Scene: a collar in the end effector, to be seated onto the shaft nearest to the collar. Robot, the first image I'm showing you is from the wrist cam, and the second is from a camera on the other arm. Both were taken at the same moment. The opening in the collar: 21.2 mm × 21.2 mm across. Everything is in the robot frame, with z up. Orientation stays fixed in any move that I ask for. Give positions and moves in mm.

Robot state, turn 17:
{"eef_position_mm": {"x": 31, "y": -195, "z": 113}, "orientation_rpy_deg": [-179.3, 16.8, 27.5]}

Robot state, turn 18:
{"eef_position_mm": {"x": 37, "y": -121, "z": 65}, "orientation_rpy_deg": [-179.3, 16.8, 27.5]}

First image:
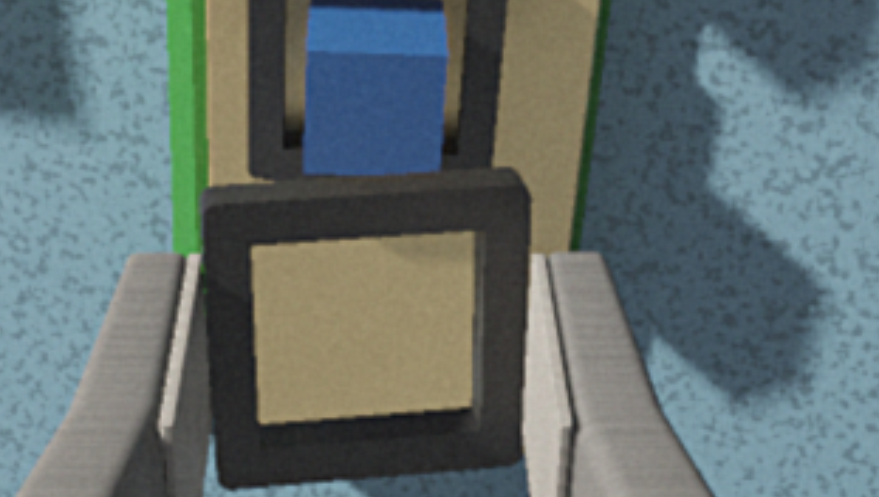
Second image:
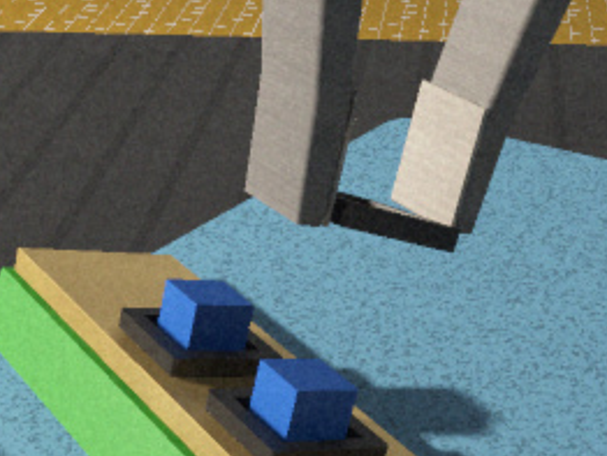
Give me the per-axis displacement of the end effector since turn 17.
{"x": 6, "y": 74, "z": -48}

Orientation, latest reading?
[-179.3, 16.8, 27.5]

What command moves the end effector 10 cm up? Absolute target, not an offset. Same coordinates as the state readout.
{"x": 37, "y": -121, "z": 165}
